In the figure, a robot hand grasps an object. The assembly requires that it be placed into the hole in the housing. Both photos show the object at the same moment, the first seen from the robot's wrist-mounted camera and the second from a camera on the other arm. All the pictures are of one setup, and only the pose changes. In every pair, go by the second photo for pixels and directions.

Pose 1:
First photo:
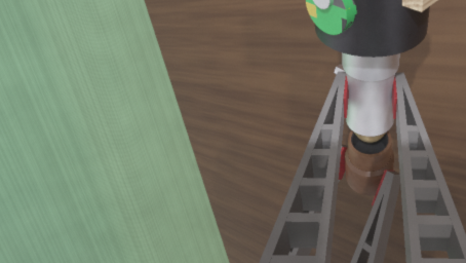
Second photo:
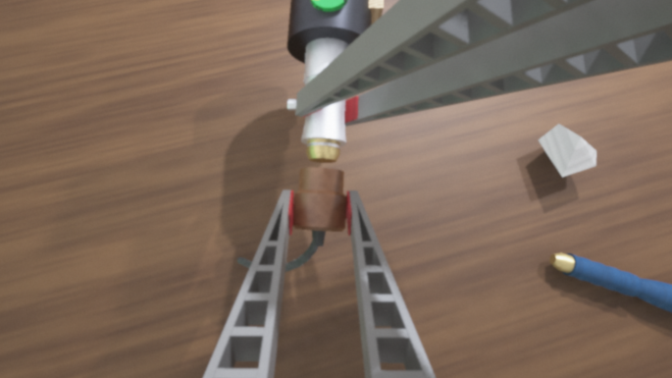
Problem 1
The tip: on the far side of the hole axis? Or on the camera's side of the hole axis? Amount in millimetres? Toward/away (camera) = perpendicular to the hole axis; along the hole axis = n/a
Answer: 0 mm
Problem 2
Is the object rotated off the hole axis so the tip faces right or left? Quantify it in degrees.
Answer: 0 degrees
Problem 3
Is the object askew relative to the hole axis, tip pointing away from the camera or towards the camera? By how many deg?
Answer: 0 degrees
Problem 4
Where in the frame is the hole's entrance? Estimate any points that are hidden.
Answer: (322, 171)

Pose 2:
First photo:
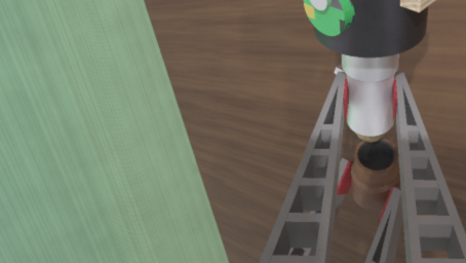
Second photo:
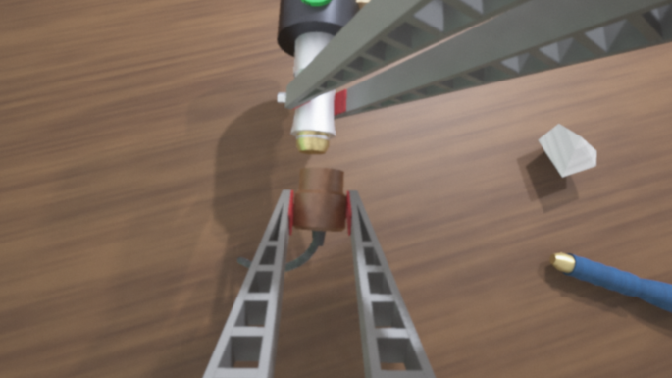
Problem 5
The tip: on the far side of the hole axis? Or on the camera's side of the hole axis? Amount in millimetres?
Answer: far side, 3 mm
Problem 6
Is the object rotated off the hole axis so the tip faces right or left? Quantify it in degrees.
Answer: 0 degrees
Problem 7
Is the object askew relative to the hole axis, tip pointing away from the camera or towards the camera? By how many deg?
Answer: away, 1 degree
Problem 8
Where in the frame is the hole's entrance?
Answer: (322, 171)

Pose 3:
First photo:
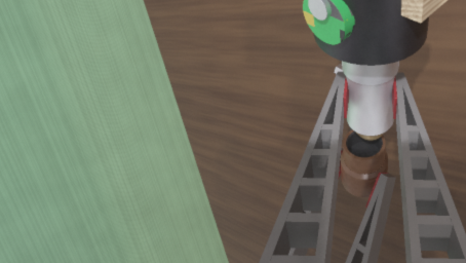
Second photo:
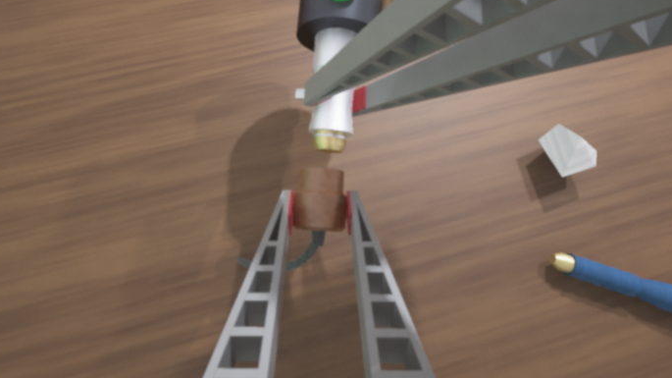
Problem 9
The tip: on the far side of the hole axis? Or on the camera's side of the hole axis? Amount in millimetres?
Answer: far side, 1 mm
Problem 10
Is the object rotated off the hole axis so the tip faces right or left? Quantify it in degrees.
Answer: left, 2 degrees
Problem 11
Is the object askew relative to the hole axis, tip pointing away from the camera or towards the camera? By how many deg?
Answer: away, 4 degrees
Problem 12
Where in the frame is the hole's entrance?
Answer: (322, 171)
